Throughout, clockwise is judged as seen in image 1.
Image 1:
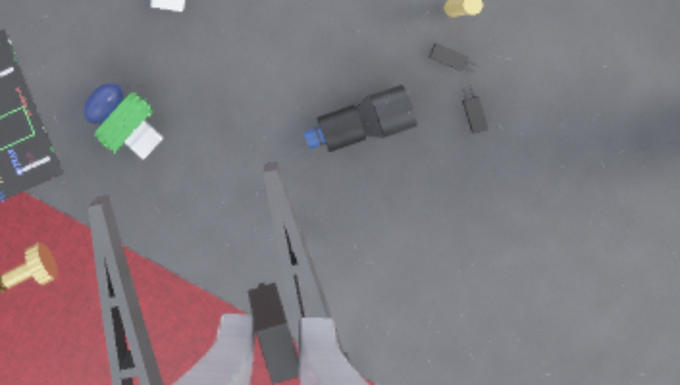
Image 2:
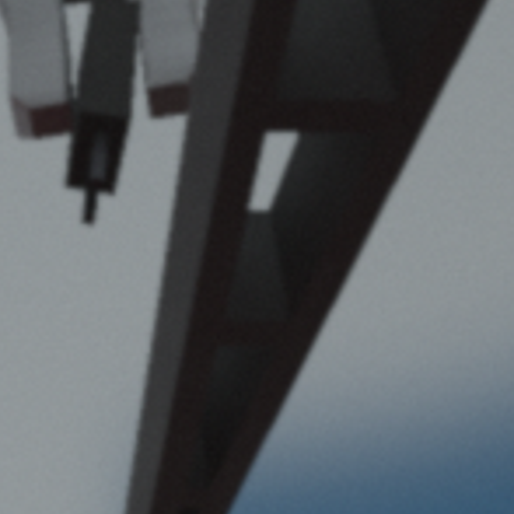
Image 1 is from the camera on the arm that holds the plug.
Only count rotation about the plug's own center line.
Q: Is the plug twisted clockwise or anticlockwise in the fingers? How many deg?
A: anticlockwise, 18°

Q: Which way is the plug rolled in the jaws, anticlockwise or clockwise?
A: anticlockwise
